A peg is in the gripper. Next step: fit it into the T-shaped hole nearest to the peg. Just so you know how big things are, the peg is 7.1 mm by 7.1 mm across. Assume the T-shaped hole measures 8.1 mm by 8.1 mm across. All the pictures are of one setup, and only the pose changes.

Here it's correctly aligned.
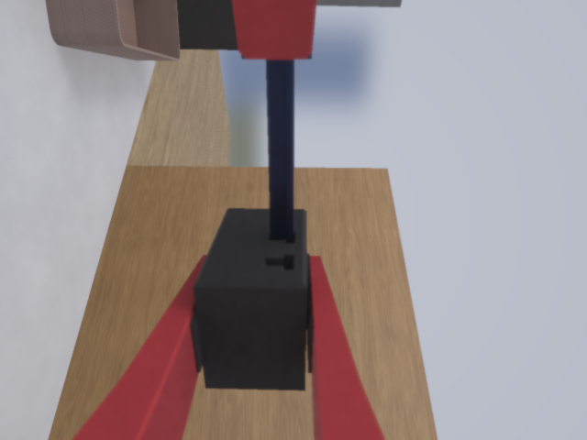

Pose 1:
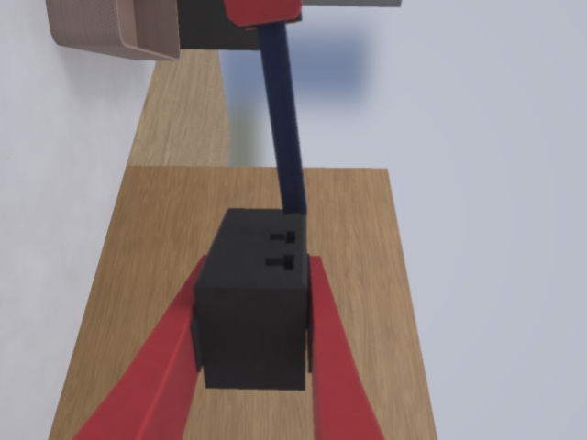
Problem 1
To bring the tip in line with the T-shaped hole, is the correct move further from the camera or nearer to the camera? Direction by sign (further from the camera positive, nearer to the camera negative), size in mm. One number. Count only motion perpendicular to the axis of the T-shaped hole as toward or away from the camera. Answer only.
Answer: 0.2
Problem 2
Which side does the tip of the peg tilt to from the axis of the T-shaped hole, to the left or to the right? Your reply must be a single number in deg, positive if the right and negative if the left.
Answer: 7
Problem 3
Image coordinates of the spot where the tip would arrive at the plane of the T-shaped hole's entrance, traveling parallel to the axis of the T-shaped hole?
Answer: [295, 237]
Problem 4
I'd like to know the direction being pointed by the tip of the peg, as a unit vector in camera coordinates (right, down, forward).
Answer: [0.12, 0.92, 0.36]
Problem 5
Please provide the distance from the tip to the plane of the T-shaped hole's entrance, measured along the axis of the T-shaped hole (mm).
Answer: 8.4

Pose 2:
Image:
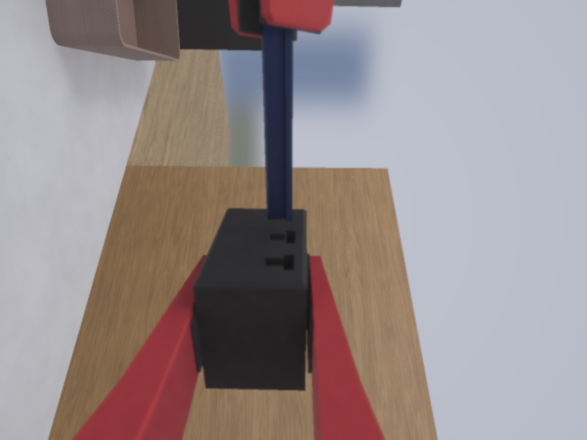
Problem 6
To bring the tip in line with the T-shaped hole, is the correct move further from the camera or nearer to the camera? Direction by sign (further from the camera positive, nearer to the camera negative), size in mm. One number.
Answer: -2.8
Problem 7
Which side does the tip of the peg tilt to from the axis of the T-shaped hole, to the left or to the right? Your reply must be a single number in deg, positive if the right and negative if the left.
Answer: 0
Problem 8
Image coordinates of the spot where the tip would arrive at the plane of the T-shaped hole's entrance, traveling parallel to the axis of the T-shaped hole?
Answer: [279, 232]
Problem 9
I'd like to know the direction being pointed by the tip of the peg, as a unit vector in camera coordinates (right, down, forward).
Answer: [0.00, 0.90, 0.43]
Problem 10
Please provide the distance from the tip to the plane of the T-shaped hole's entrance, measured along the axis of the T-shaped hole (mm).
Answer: 5.4

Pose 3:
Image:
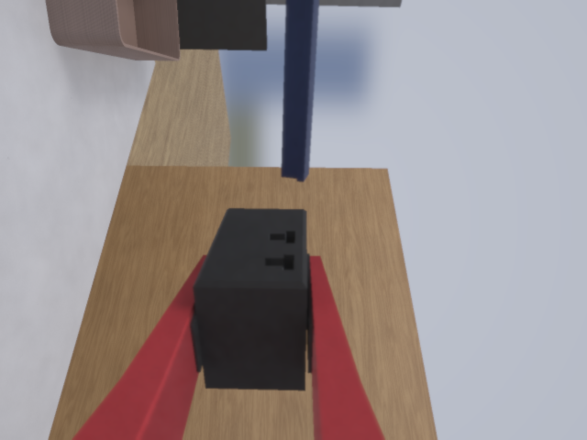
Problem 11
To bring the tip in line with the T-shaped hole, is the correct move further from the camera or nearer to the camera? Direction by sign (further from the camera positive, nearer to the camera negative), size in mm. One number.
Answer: -0.2
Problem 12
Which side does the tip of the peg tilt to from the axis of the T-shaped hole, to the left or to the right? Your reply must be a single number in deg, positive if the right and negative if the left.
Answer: -2
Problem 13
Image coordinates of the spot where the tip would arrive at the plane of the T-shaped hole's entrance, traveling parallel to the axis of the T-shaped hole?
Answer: [294, 236]
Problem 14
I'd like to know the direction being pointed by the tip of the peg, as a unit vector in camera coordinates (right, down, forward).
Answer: [-0.04, 0.90, 0.43]
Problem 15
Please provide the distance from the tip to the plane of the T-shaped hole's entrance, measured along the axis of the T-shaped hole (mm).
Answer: 19.2

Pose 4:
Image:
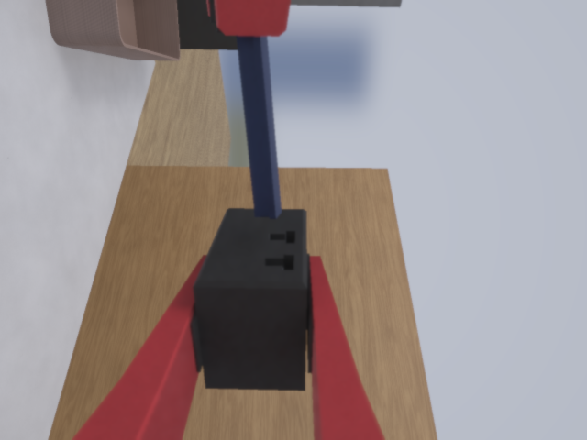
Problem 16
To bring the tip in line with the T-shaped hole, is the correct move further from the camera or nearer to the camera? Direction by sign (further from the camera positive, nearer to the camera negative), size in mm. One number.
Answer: -0.6
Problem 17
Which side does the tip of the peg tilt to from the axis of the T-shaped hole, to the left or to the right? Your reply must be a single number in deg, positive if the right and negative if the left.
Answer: 4
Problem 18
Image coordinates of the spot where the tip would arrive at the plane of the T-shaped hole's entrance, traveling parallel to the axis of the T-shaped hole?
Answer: [268, 236]
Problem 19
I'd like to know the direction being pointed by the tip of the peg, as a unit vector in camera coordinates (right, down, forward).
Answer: [0.07, 0.96, 0.28]
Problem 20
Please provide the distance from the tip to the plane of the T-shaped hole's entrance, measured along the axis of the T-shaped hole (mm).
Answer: 6.9

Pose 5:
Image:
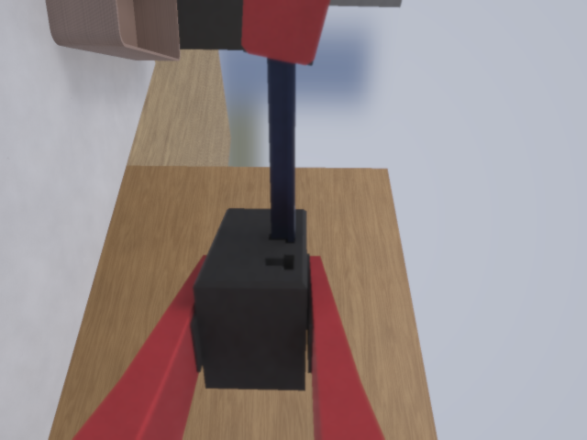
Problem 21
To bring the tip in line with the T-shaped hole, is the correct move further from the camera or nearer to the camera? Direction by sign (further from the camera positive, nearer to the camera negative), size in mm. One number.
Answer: 0.2
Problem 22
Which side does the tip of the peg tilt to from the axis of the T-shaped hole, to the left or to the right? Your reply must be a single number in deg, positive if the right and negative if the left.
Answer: 0
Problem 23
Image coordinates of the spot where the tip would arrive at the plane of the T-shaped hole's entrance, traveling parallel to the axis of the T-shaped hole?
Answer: [283, 237]
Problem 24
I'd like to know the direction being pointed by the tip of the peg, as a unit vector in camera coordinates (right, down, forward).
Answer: [0.00, 0.90, 0.43]
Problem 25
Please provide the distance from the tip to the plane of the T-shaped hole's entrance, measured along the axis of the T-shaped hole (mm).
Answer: 0.2

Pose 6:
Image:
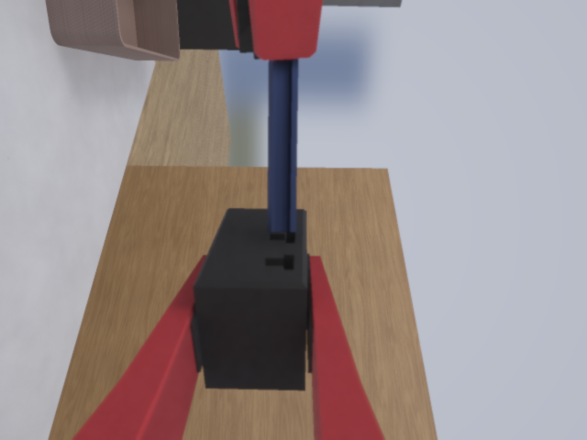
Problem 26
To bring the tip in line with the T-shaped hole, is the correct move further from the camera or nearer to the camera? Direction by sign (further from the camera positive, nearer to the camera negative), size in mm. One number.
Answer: 2.0
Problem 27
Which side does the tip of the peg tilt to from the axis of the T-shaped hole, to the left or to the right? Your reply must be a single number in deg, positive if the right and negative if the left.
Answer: -1
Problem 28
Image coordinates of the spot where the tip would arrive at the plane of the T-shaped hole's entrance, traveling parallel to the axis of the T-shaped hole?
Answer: [280, 240]
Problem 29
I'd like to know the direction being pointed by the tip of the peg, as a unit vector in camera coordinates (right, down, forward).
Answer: [-0.01, 1.00, 0.07]
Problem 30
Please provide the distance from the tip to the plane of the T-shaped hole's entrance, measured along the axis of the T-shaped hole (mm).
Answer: 2.9

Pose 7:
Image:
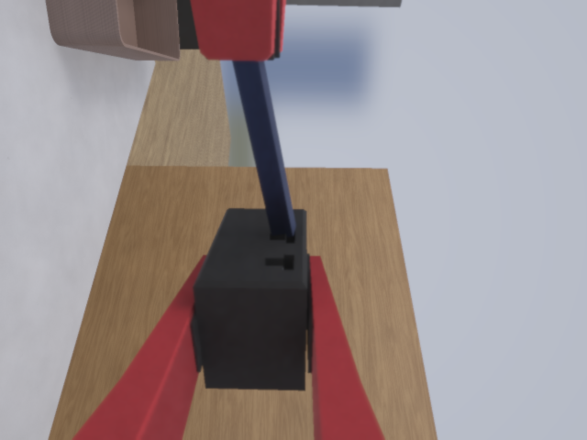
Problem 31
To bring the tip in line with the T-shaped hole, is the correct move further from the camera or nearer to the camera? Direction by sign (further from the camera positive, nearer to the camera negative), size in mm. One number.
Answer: -1.5
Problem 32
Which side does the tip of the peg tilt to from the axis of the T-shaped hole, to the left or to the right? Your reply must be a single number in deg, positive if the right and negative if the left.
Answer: 10
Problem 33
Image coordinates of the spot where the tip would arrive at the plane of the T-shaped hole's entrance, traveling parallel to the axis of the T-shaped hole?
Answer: [283, 234]
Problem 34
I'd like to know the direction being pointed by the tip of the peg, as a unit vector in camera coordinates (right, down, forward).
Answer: [0.17, 0.89, 0.42]
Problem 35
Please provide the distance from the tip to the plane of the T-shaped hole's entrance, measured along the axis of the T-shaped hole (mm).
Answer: 0.8
